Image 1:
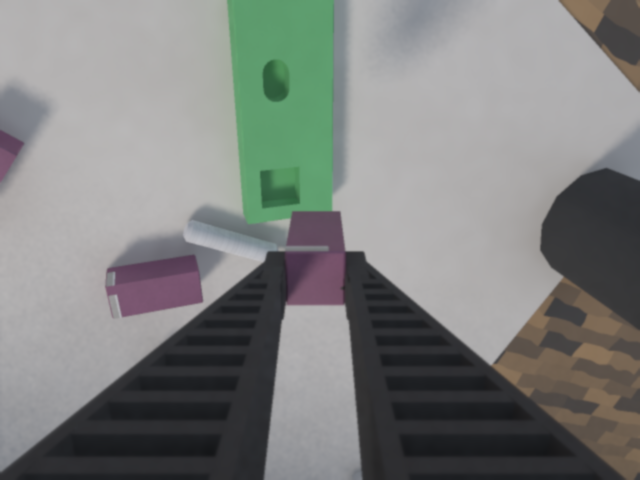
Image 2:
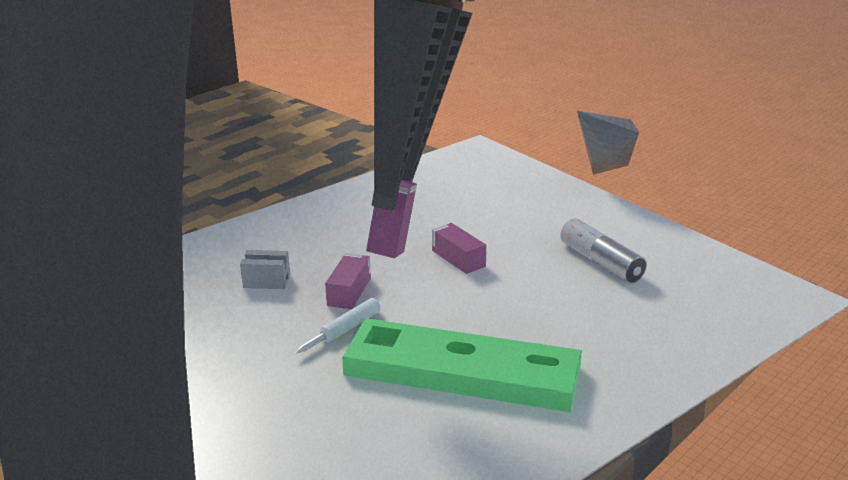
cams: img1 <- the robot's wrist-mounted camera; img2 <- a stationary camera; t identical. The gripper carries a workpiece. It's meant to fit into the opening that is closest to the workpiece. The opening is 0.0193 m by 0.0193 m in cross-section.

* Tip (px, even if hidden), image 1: [316, 233]
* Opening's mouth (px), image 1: [280, 187]
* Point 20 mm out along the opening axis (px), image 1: [291, 202]
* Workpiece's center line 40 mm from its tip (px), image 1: [315, 275]
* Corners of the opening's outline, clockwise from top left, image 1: [259, 170], [299, 166], [300, 203], [261, 208]
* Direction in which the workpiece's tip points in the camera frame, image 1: [0.00, -0.34, 0.94]
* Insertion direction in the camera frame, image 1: [-0.31, -0.43, 0.85]
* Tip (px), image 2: [385, 252]
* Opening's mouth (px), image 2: [382, 336]
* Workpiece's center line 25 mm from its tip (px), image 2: [392, 211]
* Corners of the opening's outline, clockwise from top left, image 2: [372, 325], [402, 329], [392, 347], [362, 342]
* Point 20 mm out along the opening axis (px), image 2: [381, 309]
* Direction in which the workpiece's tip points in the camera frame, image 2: [-0.19, 0.95, 0.23]
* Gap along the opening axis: 60.2 mm
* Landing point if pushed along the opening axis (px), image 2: [388, 336]
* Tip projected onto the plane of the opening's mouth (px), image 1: [278, 181]

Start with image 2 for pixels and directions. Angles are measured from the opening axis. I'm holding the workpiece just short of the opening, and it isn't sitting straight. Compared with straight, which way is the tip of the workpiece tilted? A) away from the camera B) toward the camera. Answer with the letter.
B

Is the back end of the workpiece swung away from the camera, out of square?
Yes

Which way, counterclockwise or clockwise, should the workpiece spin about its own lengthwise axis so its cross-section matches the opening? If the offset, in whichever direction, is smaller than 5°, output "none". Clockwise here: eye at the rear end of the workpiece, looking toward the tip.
none

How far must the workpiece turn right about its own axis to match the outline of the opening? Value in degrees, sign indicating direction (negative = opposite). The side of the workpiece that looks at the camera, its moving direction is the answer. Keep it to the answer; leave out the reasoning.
1

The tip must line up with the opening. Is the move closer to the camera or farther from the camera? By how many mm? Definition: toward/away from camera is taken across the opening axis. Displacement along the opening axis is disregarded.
Farther, 0.2 mm

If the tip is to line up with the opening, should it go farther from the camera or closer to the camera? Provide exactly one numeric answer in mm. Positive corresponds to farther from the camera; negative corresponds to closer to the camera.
0.2

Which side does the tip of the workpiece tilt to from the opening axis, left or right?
Left

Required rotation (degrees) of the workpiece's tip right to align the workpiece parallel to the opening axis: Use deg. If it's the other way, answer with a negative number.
12

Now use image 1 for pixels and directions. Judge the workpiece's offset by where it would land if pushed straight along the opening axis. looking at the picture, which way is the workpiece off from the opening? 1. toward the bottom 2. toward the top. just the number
2

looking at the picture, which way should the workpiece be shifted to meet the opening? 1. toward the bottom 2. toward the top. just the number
1
